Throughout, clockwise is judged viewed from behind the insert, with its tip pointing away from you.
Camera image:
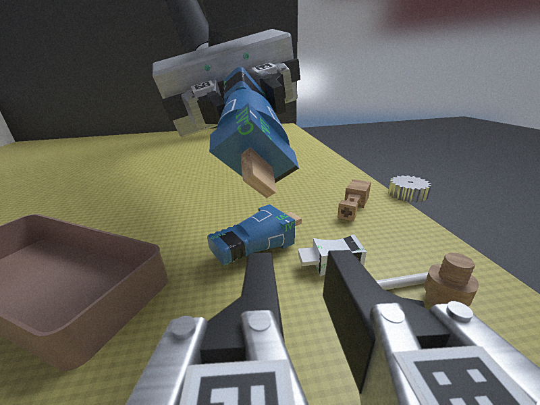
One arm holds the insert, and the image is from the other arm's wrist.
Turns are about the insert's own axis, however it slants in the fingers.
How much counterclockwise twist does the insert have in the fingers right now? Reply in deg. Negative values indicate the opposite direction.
-31

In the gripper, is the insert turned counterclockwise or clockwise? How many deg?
31 deg clockwise
